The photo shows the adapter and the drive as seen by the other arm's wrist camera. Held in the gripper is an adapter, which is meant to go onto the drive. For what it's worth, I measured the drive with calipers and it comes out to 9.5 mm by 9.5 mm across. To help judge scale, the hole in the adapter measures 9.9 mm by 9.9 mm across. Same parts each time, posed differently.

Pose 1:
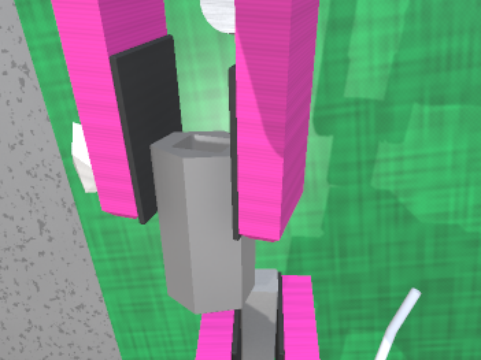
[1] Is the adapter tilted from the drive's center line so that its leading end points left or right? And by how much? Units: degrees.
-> 0.8 degrees left
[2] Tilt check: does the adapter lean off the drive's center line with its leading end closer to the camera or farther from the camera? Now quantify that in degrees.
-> 6.4 degrees closer
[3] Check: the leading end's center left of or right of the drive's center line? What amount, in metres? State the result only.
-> 0.012 m left
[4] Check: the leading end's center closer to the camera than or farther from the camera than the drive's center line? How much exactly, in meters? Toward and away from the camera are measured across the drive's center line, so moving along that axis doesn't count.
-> 0.008 m closer
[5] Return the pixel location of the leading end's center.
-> [212, 290]
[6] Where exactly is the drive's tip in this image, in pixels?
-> [259, 279]
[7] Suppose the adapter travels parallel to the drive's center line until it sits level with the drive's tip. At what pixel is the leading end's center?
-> [213, 301]

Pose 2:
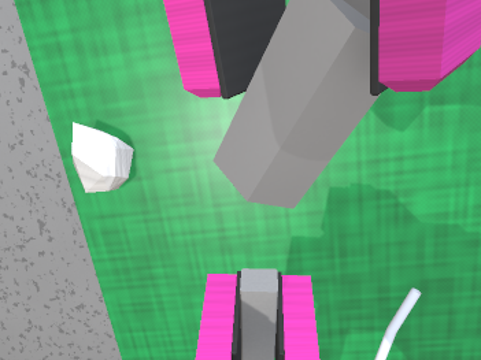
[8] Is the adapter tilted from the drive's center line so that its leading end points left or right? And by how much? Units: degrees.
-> 25.1 degrees left
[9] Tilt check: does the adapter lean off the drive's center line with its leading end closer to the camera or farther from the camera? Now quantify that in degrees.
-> 15.8 degrees farther
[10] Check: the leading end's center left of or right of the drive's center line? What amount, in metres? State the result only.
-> 0.000 m
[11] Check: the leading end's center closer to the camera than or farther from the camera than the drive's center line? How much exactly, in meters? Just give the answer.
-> 0.005 m closer
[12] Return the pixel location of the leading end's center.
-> [260, 171]
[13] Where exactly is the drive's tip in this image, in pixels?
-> [259, 279]
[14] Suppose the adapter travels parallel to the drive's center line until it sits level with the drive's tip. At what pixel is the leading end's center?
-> [258, 292]

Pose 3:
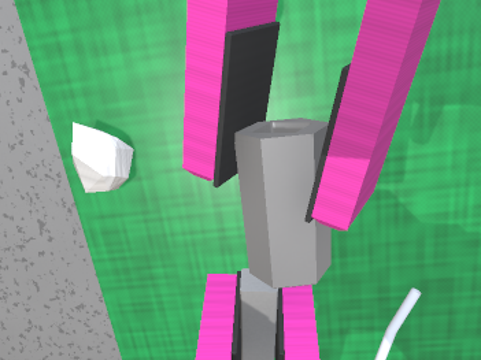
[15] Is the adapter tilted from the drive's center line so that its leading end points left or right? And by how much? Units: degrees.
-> 6.4 degrees right
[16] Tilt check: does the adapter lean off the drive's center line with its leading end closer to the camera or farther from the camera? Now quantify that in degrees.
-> 8.7 degrees closer
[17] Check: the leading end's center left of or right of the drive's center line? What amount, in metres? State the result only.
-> 0.008 m right
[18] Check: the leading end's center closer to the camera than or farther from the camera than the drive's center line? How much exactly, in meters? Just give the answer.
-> 0.001 m farther
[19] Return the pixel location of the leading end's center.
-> [290, 269]
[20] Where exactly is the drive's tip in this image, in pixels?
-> [259, 279]
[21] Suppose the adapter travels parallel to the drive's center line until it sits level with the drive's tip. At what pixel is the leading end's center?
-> [289, 279]

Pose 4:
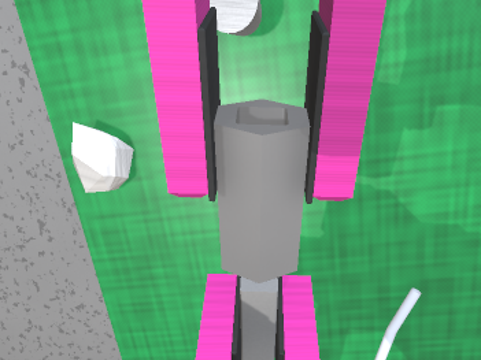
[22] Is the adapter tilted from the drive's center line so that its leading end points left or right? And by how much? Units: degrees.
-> 0.0 degrees
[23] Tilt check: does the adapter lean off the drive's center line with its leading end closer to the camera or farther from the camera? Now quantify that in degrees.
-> 0.0 degrees
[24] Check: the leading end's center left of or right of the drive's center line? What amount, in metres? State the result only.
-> 0.000 m
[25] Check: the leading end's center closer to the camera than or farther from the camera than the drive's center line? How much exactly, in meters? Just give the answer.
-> 0.000 m
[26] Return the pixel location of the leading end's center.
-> [259, 258]
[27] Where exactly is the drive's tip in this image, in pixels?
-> [259, 279]
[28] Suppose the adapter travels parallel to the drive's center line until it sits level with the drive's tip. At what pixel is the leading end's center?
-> [259, 279]
